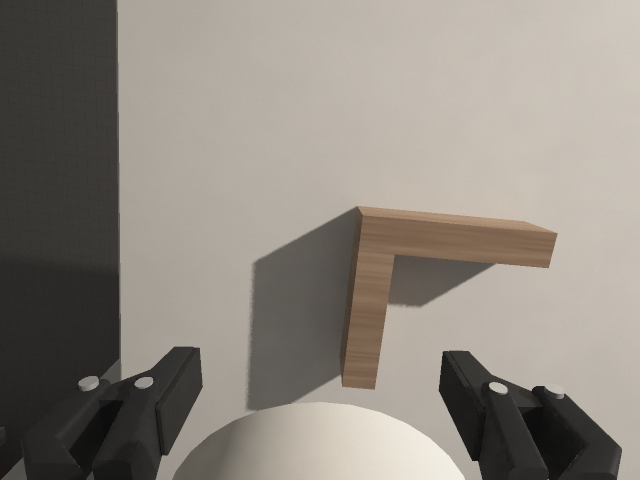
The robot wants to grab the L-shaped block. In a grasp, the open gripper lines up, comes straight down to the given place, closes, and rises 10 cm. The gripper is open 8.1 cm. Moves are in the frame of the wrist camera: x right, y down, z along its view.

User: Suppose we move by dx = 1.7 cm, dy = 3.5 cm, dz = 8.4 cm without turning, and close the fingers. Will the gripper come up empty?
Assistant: Yes.

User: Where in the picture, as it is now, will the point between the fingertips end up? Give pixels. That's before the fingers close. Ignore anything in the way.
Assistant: [350, 377]
